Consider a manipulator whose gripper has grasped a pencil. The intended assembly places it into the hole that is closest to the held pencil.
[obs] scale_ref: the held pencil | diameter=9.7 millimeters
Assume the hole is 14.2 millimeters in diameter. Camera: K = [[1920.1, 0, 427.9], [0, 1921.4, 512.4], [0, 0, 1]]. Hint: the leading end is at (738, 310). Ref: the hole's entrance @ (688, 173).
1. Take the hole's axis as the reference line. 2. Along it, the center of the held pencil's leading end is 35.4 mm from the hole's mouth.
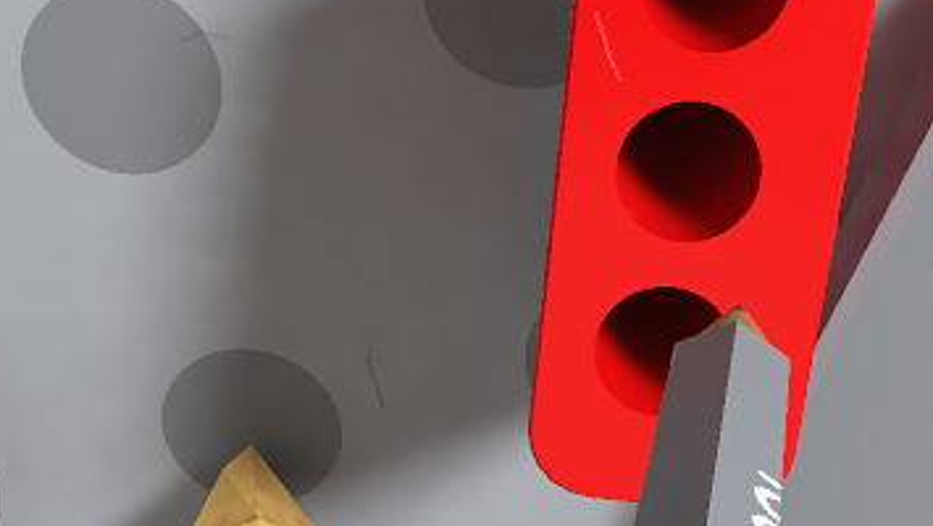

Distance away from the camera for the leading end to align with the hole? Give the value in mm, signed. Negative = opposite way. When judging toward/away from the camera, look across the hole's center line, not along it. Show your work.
Leading end at (738, 310), hole at (688, 173)
Gap along the axis ≈ 35.4 mm
Pushed straight in, it lands at (719, 185)
Its miss has a component of 17.0 px away from the camera
Scale that way ≈ 9.94 px/mm
Offset = 17.0 / 9.94 = 1.7 mm
Answer: -1.7
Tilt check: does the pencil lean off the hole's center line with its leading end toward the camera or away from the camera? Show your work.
Leading end at (738, 310)
30 mm back along its center line: (717, 453)
If it were straight, that would be at (761, 464)
The difference has a component of 15.7 px toward the camera
At about 13.51 px/mm, that's 15.7 / 13.51 = 1.2 mm
Its rear end leans asin(1.2 / 30) = 2° that way, so its leading end points away from the camera
Answer: Away
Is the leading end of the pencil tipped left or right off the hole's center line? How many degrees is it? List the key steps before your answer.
Leading end at (738, 310)
30 mm back along its center line: (717, 453)
If it were straight, that would be at (761, 464)
The difference has a component of 42.9 px left
At about 15.05 px/mm, that's 42.9 / 15.05 = 2.9 mm
Its rear end leans asin(2.9 / 30) = 6° that way, so its leading end points right
Answer: Right, 6°
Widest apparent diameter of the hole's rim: 147 px
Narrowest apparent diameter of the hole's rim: 140 px
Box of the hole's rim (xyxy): [615, 101, 761, 242]
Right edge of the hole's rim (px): (761, 161)
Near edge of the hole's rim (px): (679, 101)
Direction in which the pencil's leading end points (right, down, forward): [0.19, -0.41, 0.89]
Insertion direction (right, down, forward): [0.09, -0.44, 0.89]
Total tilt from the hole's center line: 6°
